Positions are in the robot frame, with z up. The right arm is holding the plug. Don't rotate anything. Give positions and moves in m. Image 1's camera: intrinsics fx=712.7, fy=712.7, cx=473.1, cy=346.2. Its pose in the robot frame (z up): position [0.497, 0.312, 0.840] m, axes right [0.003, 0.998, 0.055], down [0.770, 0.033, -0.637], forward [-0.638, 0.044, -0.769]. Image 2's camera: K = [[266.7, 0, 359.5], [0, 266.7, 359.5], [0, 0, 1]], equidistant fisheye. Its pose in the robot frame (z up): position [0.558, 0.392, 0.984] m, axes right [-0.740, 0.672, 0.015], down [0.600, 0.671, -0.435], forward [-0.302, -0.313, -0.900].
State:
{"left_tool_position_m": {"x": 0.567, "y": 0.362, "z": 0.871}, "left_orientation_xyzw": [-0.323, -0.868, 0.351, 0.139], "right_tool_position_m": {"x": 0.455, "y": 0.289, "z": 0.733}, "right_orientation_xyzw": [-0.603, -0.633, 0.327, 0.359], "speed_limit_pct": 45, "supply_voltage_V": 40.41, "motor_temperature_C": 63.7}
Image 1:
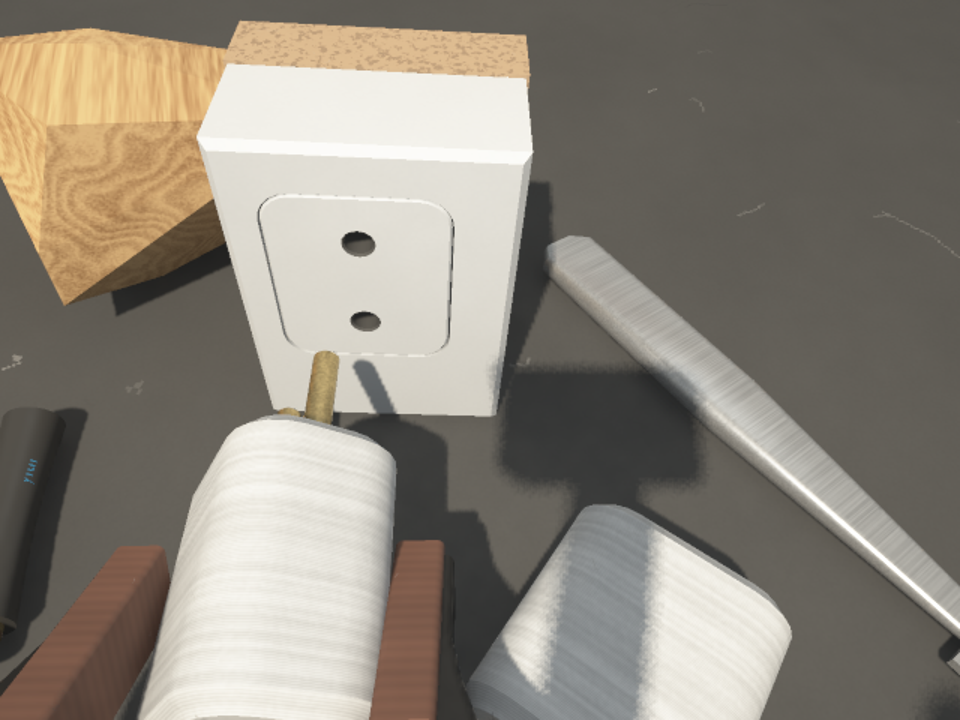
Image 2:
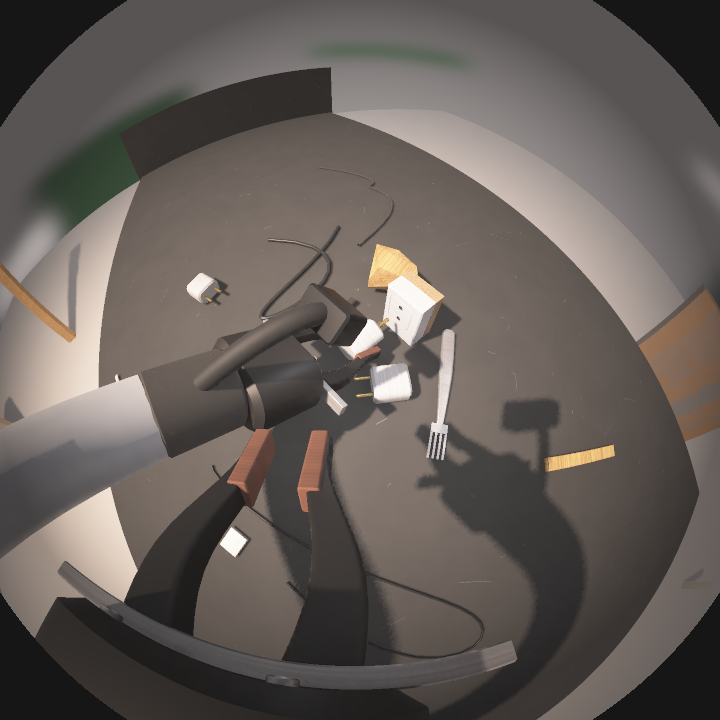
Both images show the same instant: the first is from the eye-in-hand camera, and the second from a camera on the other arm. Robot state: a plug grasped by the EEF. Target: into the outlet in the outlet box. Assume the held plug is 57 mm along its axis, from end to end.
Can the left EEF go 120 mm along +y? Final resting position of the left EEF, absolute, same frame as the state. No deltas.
{"x": 0.567, "y": 0.482, "z": 0.871}
